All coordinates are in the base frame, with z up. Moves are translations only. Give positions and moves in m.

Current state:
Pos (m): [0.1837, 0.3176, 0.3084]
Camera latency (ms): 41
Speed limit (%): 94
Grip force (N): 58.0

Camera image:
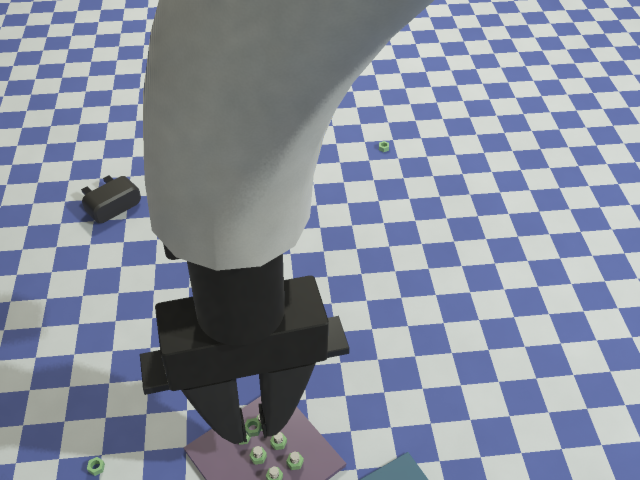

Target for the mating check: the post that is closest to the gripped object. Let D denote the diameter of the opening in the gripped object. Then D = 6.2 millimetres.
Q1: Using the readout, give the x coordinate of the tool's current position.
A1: 0.1837 m
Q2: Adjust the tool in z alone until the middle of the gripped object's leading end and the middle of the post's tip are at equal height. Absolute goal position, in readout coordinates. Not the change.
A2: [0.1837, 0.3176, 0.2798]
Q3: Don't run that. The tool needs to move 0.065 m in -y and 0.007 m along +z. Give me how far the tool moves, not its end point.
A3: [0.0000, -0.0650, 0.0070]
